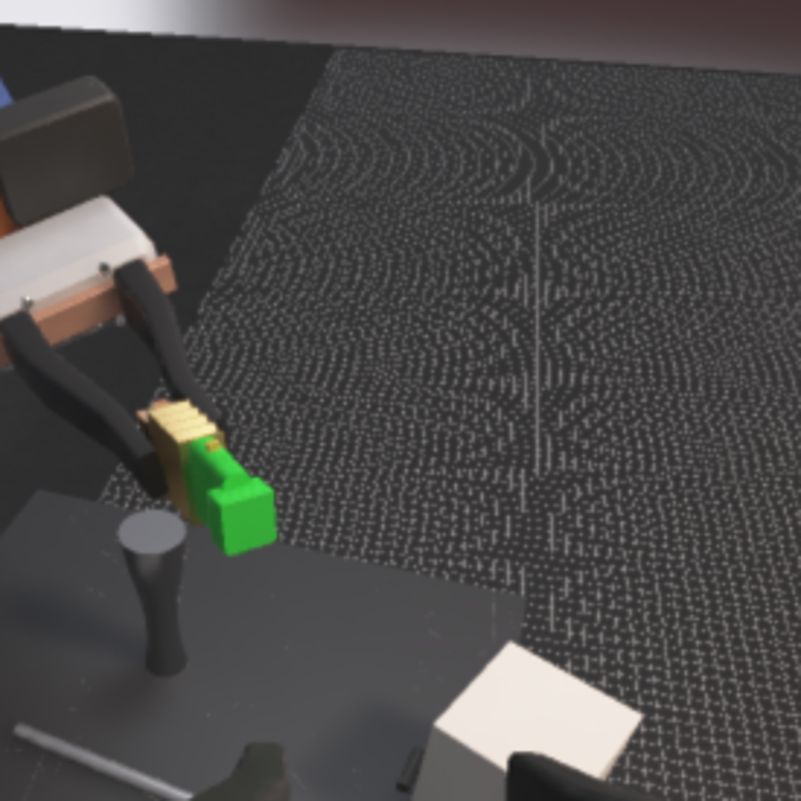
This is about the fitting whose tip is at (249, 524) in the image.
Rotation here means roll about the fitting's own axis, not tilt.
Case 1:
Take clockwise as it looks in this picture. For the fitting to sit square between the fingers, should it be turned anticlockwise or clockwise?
Anticlockwise
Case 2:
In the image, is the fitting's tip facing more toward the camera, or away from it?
Toward
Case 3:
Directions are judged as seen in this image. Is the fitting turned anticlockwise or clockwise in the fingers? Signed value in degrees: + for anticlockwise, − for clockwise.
-11
